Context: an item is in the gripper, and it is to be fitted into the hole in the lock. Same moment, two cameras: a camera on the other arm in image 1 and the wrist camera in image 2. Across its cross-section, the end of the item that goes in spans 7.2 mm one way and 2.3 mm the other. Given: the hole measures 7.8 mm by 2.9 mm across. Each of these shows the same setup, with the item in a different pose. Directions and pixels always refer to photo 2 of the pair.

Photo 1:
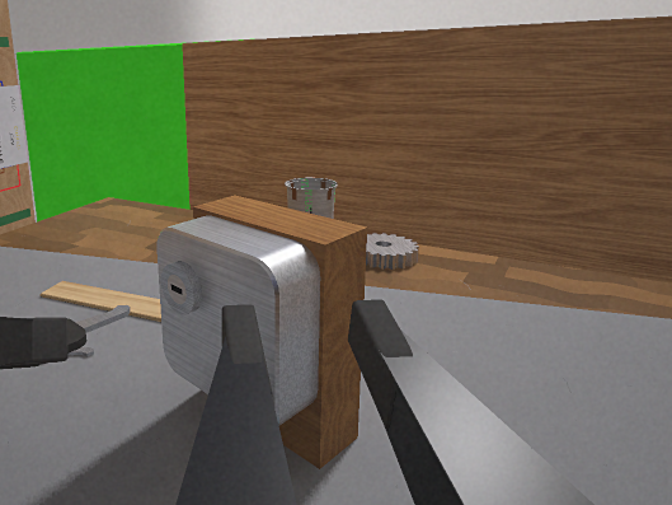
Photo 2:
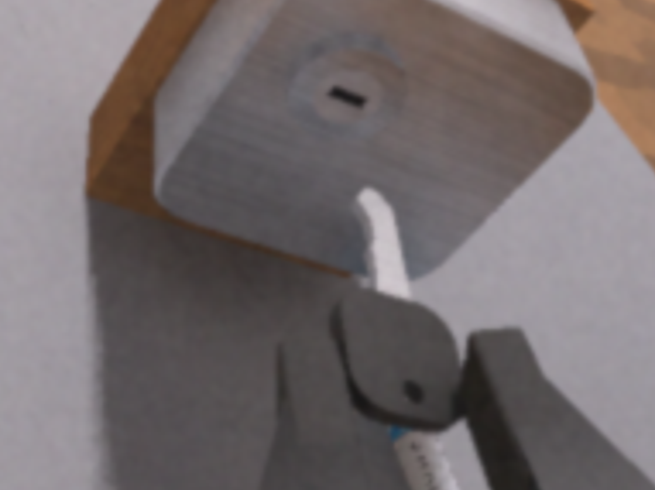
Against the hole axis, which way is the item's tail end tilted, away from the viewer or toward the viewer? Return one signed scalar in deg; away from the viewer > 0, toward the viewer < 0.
0
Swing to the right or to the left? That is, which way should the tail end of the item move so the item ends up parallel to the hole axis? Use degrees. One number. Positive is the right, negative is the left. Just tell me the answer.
0
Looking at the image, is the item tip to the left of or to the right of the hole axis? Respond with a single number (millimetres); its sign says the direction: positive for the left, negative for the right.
0.0
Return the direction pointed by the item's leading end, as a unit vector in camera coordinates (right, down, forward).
[-0.04, -0.70, 0.71]

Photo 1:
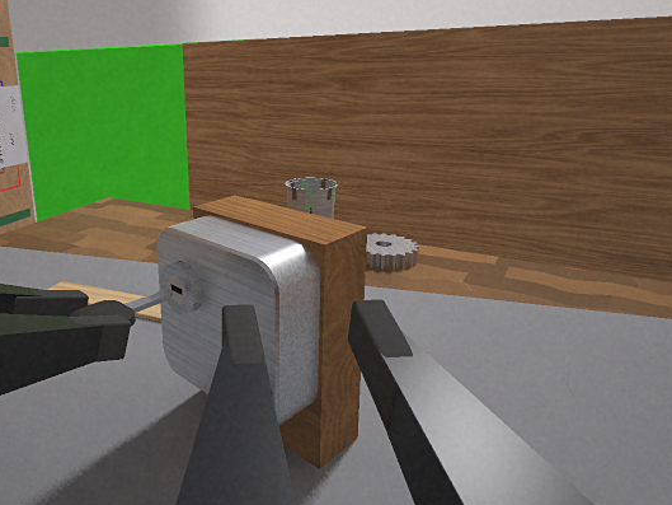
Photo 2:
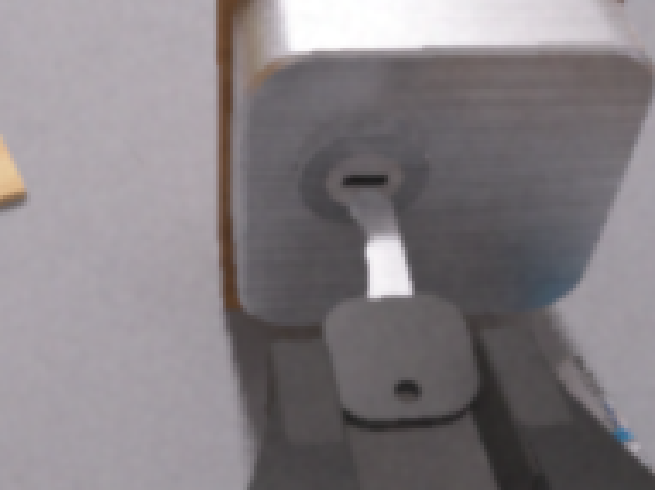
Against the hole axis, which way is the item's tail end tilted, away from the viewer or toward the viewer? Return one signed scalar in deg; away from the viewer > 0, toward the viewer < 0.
0
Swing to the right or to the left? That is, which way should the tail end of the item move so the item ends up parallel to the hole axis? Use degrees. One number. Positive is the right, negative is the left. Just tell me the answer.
0
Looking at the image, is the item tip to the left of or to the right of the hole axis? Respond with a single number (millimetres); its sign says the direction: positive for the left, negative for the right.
0.0
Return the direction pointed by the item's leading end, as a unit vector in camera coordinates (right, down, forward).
[-0.04, -0.70, 0.71]

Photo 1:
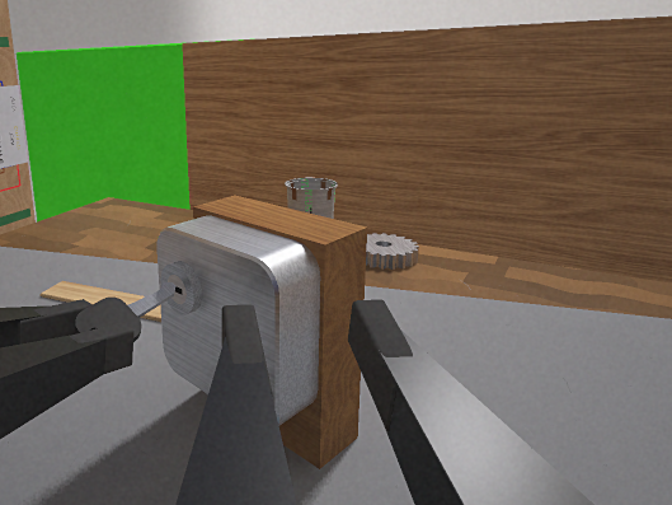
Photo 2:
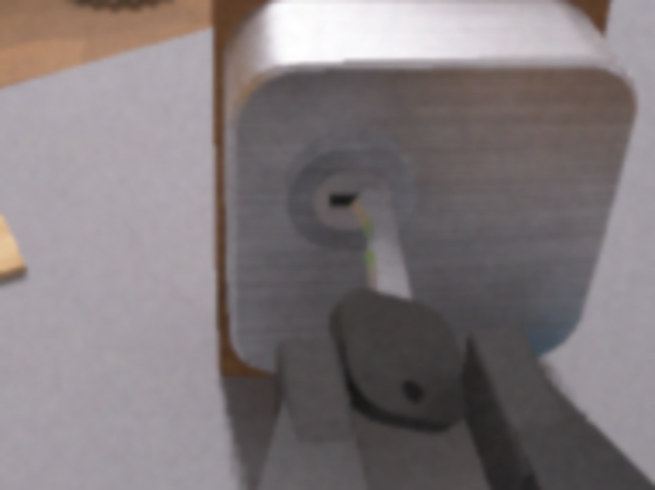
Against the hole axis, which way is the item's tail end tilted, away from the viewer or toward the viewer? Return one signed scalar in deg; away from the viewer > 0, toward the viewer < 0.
10
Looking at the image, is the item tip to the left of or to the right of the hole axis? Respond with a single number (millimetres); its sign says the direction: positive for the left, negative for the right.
-3.0
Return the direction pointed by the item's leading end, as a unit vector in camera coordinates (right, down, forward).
[-0.04, -0.70, 0.71]

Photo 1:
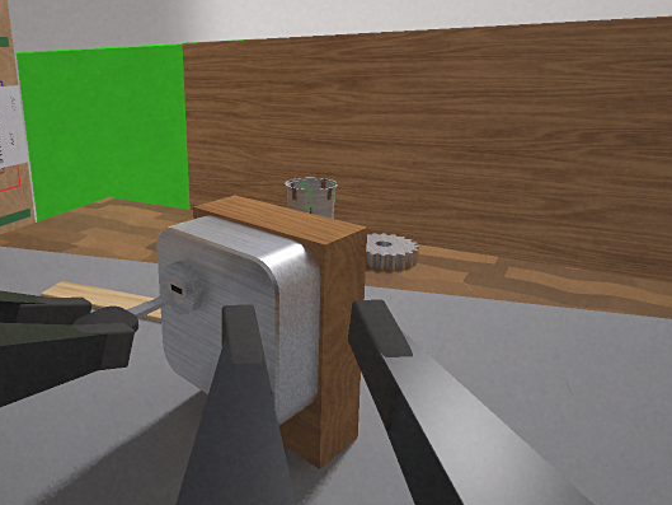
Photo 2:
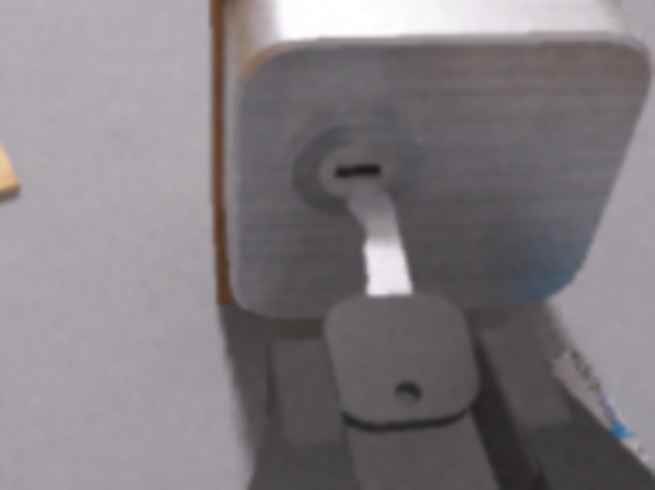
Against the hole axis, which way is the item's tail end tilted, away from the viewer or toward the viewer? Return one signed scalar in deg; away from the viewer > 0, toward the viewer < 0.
3
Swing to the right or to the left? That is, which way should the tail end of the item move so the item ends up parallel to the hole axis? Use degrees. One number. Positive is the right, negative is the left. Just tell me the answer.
0
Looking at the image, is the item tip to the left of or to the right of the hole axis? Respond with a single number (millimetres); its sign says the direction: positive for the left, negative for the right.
-0.7
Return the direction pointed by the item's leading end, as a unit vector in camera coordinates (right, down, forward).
[-0.05, -0.73, 0.68]

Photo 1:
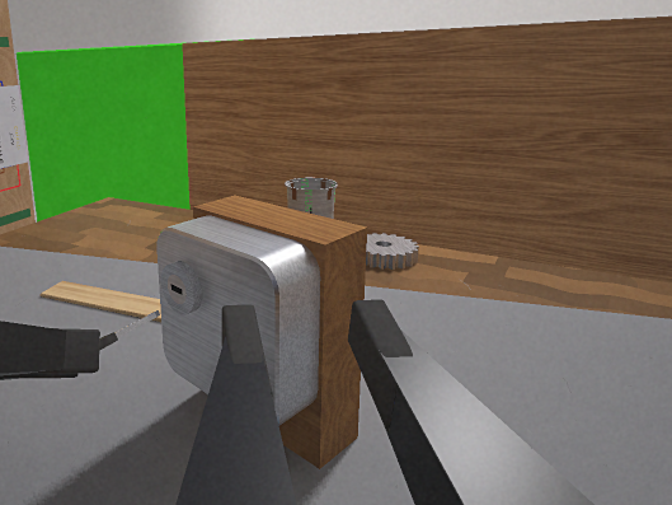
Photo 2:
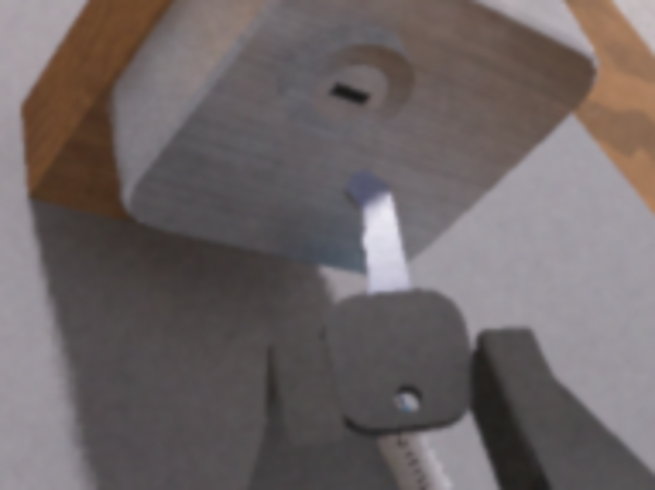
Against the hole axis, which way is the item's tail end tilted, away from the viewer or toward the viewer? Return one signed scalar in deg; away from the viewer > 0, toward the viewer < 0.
3
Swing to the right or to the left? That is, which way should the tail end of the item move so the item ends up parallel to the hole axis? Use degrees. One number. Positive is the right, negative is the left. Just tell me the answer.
6
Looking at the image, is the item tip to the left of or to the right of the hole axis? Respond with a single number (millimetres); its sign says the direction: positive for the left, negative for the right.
2.7
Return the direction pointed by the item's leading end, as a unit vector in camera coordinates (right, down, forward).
[-0.08, -0.80, 0.59]

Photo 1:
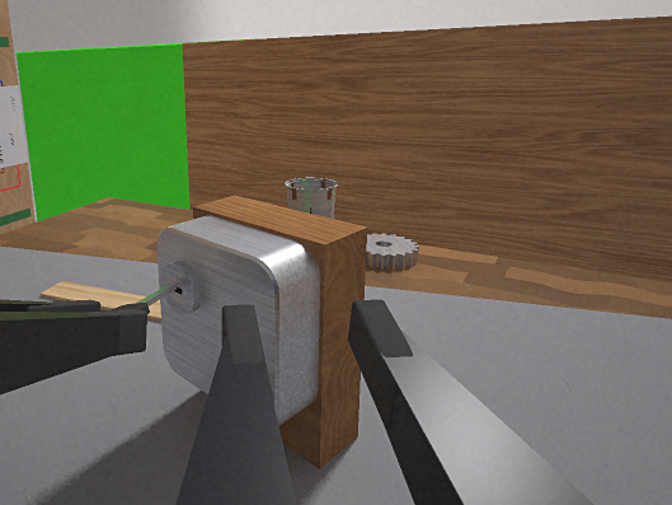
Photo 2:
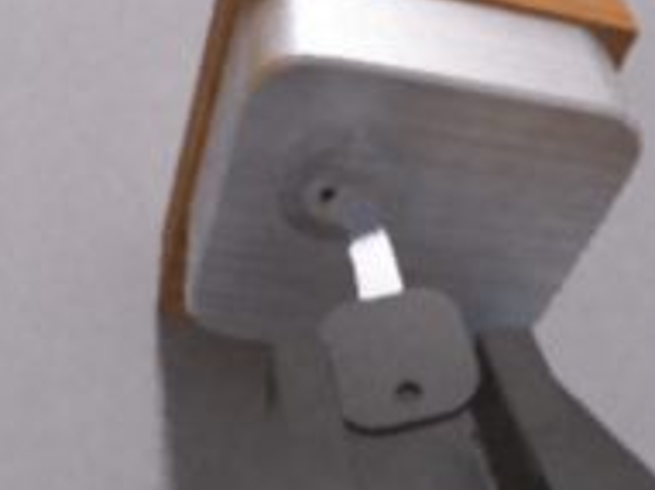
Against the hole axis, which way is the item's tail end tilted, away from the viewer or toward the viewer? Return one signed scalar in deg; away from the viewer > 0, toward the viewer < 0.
7
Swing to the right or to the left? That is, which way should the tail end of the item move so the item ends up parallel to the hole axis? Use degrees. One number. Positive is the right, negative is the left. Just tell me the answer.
-9
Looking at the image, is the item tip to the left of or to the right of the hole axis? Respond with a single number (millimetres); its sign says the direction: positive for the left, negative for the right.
-0.7
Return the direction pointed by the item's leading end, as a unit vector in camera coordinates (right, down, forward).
[-0.14, -0.72, 0.68]
